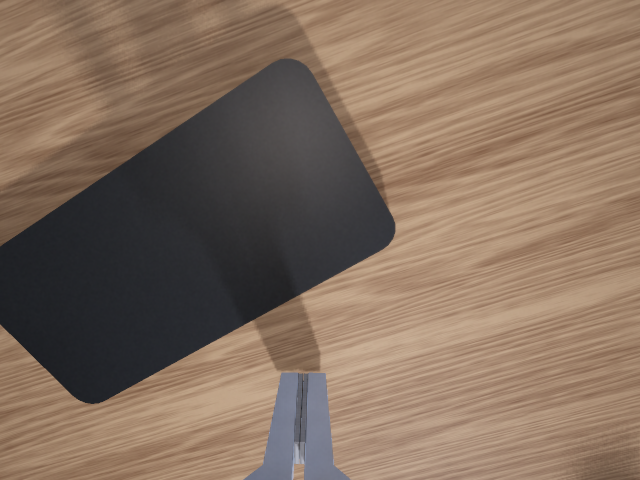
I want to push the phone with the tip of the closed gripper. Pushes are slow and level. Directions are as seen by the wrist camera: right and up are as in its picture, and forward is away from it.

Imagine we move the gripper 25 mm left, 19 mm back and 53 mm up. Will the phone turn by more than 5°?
Yes
